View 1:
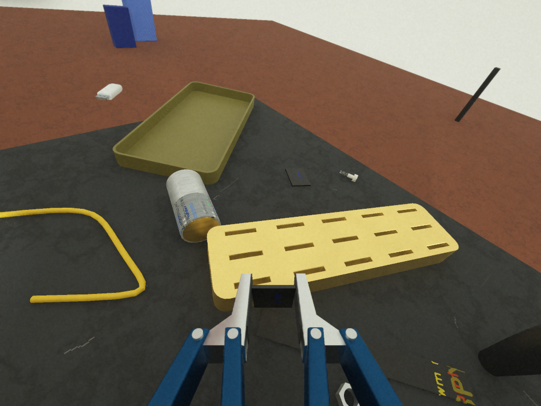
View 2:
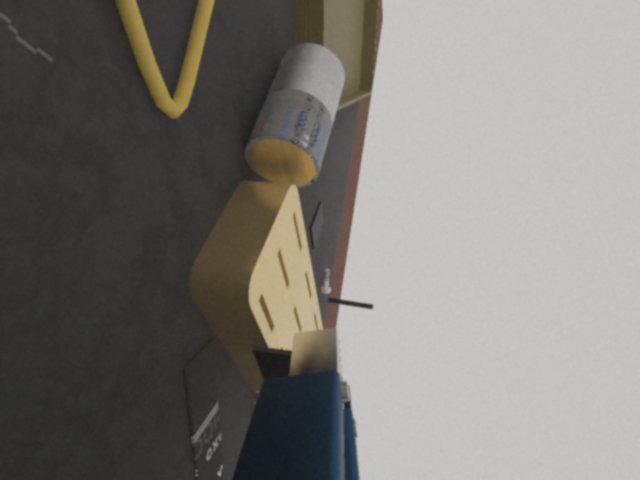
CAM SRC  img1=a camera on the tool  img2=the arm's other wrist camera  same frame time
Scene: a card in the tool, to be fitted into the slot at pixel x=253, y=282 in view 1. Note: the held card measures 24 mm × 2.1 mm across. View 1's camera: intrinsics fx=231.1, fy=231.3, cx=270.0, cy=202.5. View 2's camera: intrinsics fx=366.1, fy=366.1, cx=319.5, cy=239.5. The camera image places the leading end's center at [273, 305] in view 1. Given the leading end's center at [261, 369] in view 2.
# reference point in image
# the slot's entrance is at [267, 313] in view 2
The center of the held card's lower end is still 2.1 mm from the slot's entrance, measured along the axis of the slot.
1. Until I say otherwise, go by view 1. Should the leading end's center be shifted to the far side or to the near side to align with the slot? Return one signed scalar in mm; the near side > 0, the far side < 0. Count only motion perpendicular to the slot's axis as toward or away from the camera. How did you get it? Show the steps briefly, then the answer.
View 1: leading end at [273, 305], slot at [253, 282]
View 2: leading end at [261, 369], slot at [267, 313]
Let g be the gap along the axis, d the offset away from view 1's camera, and s the offset to the right in view 1
s ≈ 17.5 mm
In view 1 it looks -11.0 mm out along the axis: 0.44 g + 0.89 d - 0.11 s = -11.0
In view 2 it looks 1.7 mm out along the axis: 0.94 g + 0.28 d + 0.17 s = 1.7
Solving: g = 2.0 mm, d = -11.2 mm
=> -11.2
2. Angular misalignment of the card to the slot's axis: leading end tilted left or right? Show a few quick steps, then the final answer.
Leading end at [273, 305]
30 mm back along its center line: [273, 288]
If it were straight, that would be at [282, 285]
The difference has a component of 7.6 px left
At about 1.84 px/mm, that's 7.6 / 1.84 = 4.1 mm
Its rear end leans asin(4.1 / 30) = 8° that way, so its leading end points right
=> right
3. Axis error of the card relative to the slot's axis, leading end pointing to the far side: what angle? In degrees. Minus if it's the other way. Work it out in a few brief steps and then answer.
Leading end at [273, 305]
30 mm back along its center line: [273, 288]
If it were straight, that would be at [282, 285]
The difference has a component of 5.1 px to the near side
At about 1.72 px/mm, that's 5.1 / 1.72 = 3.0 mm
Its rear end leans asin(3.0 / 30) = 6° that way, so its leading end points to the far side
=> 6
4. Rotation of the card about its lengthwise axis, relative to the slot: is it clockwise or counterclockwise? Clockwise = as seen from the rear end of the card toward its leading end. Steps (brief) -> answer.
Across its leading end, its midline runs from [254, 305] to [291, 305]
Matched to the slot, that would run from [254, 311] to [290, 300]
So it's rolled about 16° clockwise
=> clockwise
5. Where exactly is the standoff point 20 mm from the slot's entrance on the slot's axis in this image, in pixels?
[256, 268]
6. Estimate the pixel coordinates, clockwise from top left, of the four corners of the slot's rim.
[234, 283], [269, 276], [271, 281], [235, 288]
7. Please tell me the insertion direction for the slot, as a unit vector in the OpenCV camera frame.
[-0.16, 0.69, 0.70]
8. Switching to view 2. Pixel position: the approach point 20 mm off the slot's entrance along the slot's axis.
[316, 322]
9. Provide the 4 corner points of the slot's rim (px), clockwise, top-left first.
[262, 292], [275, 325], [272, 333], [259, 300]
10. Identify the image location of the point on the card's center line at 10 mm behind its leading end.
[285, 373]
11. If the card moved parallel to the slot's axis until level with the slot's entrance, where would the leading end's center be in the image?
[256, 368]
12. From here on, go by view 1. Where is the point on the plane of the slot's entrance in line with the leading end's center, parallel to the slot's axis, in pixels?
[272, 307]
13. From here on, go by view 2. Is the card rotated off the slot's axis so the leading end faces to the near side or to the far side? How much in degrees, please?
9 deg to the far side
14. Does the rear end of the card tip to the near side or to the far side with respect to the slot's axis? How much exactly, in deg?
9 deg to the near side
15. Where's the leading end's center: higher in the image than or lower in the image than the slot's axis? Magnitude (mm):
20.7 mm lower
